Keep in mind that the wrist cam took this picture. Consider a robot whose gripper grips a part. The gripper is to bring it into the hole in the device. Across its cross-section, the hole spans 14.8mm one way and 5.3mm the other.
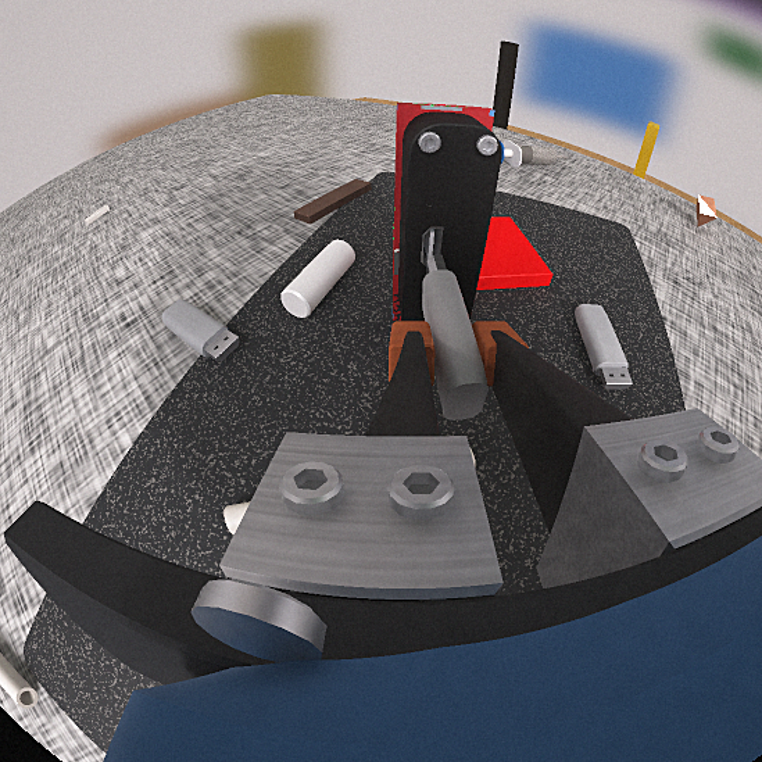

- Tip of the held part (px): (433, 272)
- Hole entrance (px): (431, 248)
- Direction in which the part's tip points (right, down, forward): [-0.10, -0.70, 0.71]
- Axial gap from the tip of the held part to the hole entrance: 8.9 mm
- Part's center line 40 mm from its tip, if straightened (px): (460, 376)

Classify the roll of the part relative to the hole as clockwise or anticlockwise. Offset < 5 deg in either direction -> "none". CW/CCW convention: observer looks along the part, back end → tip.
none

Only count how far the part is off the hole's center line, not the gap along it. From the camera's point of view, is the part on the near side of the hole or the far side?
The far side.

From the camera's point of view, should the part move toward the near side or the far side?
Toward the near side.

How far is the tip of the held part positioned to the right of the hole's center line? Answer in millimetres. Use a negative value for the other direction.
-1.5

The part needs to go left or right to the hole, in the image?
Right
